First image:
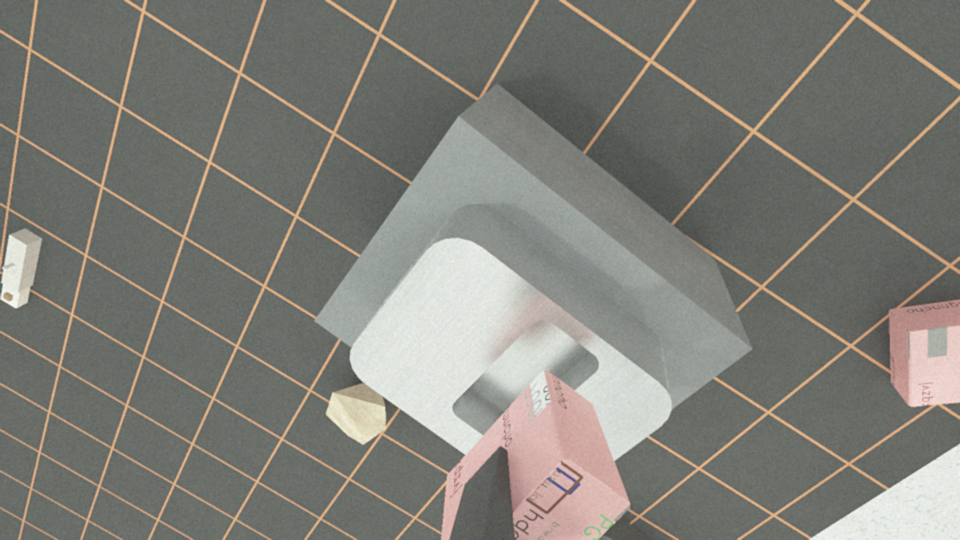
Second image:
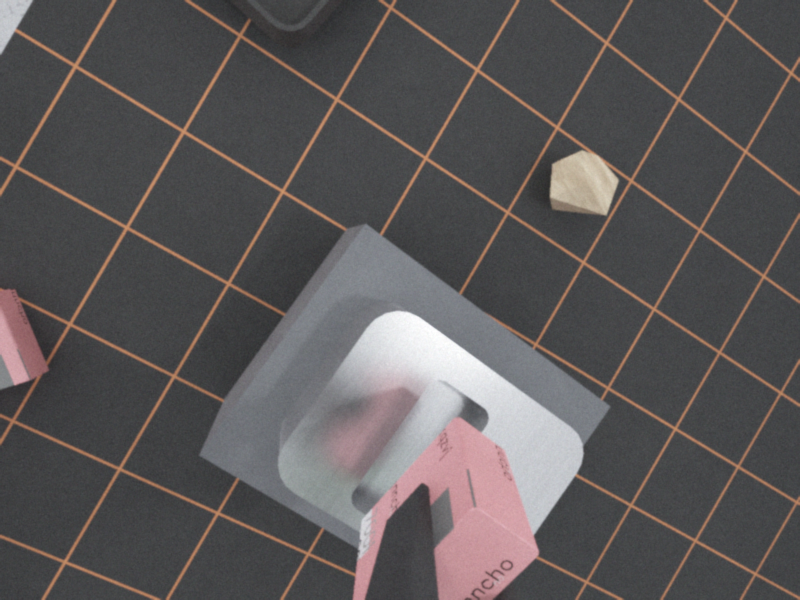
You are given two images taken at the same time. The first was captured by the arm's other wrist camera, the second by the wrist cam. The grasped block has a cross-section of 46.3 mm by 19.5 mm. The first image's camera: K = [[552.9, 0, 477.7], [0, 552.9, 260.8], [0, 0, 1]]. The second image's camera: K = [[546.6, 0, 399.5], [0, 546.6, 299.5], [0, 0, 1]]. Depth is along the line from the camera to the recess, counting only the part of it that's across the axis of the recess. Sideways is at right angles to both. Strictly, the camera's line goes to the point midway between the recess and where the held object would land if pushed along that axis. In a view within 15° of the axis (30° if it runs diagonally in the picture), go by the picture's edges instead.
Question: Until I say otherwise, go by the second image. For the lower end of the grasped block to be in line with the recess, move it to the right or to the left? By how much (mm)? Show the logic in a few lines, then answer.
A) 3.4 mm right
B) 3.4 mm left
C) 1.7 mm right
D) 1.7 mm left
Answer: Leading end at (432, 487), recess at (421, 458)
Gap along the axis ≈ 24.3 mm
Pushed straight in, it lands at (414, 456)
Its miss has a component of 5.1 px to the left
Scale that way ≈ 2.94 px/mm
Offset = 5.1 / 2.94 = 1.7 mm
So: C
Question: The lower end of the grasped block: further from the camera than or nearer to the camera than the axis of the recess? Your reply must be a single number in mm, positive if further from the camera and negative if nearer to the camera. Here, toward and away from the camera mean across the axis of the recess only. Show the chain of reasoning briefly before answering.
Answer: The second image: leading end at (432, 487), recess at (421, 458)
The first image: leading end at (518, 442), recess at (521, 388)
Let g be the gap along the axis, d the offset away from the second image's camera, and s the offset to the right in the second image
s ≈ -1.7 mm
In the second image it looks 9.0 mm out along the axis: 0.43 g + 0.9 d + 0.01 s = 9.0
In the first image it looks 15.5 mm out along the axis: 0.63 g - 0.63 d + 0.46 s = 15.5
Solving: g = 24.3 mm, d = -1.6 mm
So: -1.6
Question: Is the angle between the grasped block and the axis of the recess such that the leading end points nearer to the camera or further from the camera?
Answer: nearer
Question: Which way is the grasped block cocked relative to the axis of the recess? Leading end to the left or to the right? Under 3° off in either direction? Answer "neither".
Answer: right
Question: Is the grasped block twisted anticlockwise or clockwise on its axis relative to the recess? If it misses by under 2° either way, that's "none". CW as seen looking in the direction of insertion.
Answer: none
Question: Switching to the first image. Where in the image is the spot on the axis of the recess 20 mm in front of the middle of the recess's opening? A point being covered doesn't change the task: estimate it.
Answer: (513, 429)
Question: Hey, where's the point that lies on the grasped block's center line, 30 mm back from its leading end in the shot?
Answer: (526, 515)
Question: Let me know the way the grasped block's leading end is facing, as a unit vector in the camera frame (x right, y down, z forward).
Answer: [0.01, -0.27, 0.96]
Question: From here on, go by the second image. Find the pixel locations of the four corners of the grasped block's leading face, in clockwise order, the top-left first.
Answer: (456, 414), (507, 452), (409, 555), (359, 522)
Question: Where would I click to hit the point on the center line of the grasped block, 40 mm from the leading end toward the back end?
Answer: (441, 593)
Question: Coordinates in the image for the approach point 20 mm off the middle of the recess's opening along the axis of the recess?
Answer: (435, 483)
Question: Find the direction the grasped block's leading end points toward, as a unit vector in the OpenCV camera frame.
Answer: [0.01, -0.27, 0.96]
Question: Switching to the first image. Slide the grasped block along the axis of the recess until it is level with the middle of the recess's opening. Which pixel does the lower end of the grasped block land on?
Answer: (528, 390)
